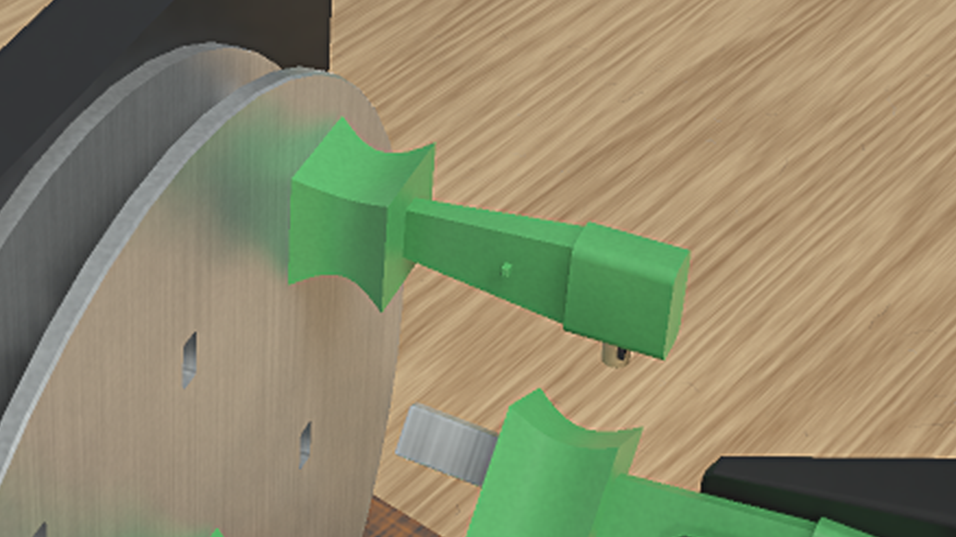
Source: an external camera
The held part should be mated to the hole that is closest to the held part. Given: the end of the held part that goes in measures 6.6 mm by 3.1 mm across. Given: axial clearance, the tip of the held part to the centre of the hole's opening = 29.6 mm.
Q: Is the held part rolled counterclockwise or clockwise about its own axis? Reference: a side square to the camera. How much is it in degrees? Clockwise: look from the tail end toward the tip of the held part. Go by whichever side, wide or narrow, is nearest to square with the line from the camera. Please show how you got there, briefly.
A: Across its tip, its midline runs from (397, 452) to (413, 402)
Square to the camera, that would run from (395, 453) to (415, 402)
So it's rolled about 13° counterclockwise
Answer: 13° counterclockwise
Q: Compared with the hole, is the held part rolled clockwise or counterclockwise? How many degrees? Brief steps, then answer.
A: Across its tip, its midline runs from (397, 452) to (413, 402)
Matched to the hole, that would run from (402, 447) to (408, 408)
So it's rolled about 30° clockwise
Answer: 30° clockwise
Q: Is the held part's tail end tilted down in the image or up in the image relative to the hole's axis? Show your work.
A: Tip at (405, 427)
30 mm back along its center line: (632, 515)
If it were straight, that would be at (635, 500)
The difference has a component of 15.1 px down in the image
At about 8.35 px/mm, that's 15.1 / 8.35 = 1.8 mm
Its tail end leans asin(1.8 / 30) = 3° that way, so its tip points up in the image
Answer: Down
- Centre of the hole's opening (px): (189, 360)
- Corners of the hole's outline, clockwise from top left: (196, 328), (196, 374), (182, 391), (182, 346)
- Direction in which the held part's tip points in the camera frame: [-0.92, -0.33, 0.20]
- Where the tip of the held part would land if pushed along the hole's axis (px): (189, 360)
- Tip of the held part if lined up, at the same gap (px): (405, 428)
